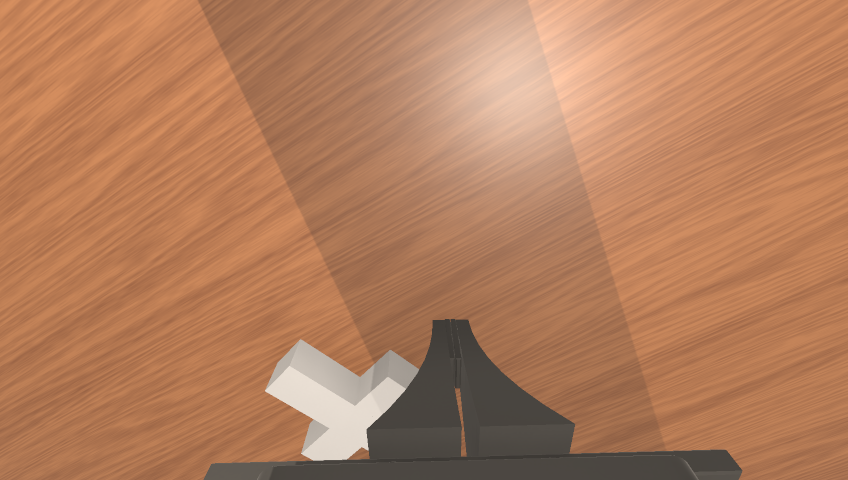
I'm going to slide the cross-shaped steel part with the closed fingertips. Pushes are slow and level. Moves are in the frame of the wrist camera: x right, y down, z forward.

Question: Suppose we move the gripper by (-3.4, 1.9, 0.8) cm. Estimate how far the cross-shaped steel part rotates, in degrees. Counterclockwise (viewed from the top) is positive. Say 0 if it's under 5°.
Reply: 24

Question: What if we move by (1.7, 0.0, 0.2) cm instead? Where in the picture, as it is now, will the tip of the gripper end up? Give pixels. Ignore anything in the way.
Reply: (495, 331)
